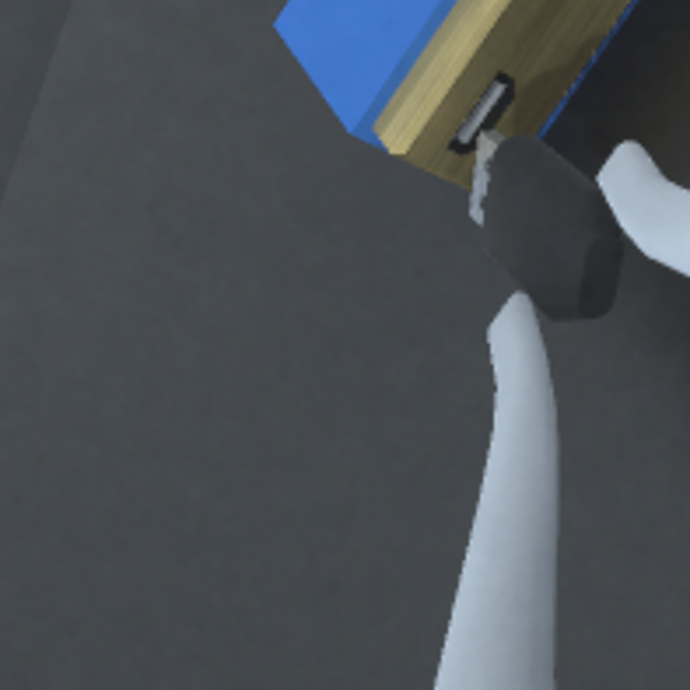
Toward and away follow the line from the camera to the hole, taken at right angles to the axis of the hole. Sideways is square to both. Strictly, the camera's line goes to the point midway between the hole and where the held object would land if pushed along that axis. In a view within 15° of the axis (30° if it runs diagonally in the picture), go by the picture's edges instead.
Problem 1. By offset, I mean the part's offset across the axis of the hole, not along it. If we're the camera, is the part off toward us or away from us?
away from us

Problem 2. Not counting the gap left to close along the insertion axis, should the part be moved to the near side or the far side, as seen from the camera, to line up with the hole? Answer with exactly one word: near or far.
near

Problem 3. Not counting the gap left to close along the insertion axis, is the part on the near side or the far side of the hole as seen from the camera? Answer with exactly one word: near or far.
far

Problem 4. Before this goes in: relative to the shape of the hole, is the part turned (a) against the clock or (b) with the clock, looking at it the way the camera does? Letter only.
a

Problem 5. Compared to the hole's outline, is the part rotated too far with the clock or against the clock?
against

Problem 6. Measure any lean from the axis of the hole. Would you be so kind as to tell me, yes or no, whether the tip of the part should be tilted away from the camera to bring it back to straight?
No

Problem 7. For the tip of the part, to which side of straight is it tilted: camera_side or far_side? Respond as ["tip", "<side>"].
["tip", "far_side"]

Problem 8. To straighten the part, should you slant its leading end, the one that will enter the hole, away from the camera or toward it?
toward

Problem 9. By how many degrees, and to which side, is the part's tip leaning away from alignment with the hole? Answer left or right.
4 degrees, left

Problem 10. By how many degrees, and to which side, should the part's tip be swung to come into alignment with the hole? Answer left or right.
4 degrees, right

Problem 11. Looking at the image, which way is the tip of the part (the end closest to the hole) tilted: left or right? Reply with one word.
left

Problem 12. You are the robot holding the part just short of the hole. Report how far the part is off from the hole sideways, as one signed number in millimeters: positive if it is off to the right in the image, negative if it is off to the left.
-5.5 mm

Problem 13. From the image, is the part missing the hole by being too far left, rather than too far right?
Yes

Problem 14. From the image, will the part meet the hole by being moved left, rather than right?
No
